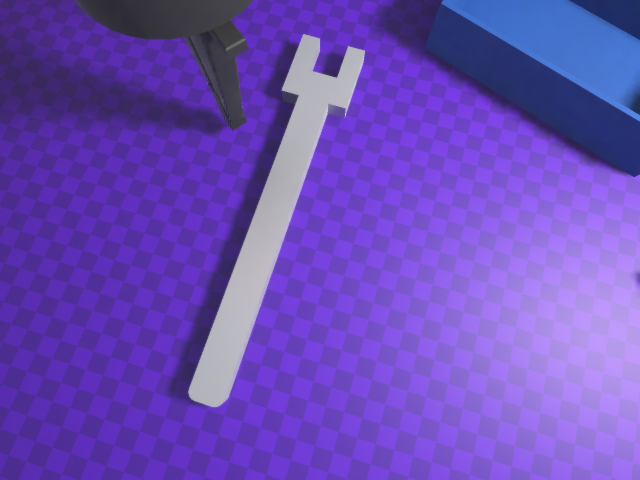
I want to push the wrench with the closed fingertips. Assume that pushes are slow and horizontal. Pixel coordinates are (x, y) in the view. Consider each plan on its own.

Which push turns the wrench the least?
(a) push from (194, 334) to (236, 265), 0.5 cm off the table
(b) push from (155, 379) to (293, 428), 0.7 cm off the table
(a)
